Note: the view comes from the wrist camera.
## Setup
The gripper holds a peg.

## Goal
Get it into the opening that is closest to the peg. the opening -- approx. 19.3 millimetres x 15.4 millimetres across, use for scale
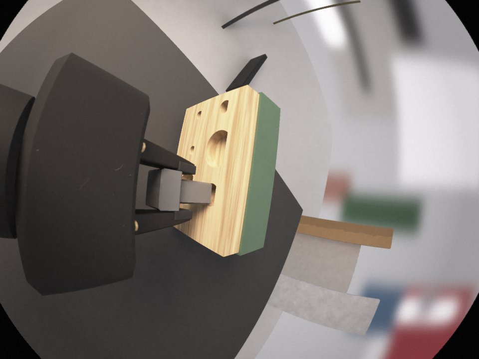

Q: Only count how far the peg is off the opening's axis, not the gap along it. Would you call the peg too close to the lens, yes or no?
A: No

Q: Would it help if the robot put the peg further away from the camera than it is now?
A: No

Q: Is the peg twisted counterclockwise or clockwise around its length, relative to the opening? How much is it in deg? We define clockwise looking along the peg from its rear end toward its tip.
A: counterclockwise, 6°
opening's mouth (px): (210, 194)
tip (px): (207, 193)
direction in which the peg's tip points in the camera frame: [0.63, 0.15, 0.76]
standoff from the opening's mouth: 2.1 mm
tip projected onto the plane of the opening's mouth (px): (208, 193)
